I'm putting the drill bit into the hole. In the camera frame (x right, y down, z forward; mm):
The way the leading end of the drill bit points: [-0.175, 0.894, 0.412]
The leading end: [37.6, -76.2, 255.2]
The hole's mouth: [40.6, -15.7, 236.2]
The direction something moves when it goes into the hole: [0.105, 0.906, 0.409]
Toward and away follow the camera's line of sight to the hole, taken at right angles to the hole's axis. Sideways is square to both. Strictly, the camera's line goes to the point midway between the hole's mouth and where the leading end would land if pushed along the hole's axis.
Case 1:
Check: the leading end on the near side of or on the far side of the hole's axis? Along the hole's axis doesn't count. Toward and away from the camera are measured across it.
far side

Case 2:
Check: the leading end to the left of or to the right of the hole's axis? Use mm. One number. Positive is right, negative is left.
-4

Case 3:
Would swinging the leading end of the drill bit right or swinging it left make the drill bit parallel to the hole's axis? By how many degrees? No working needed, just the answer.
16° right
